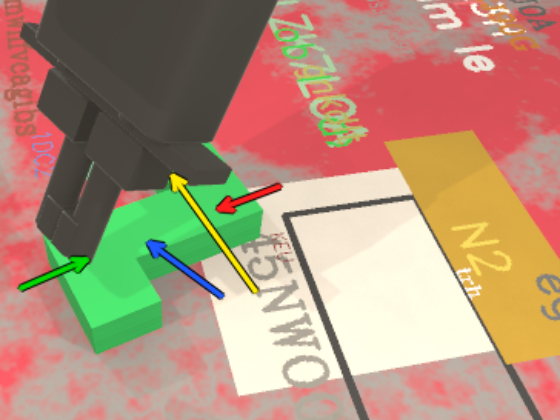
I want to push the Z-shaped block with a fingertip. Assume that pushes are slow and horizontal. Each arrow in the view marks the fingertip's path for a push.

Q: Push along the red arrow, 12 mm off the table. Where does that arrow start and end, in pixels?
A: From [279, 186] to [219, 208]

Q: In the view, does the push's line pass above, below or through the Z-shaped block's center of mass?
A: Through it

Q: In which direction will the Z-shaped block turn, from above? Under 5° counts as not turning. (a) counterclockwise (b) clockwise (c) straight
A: c
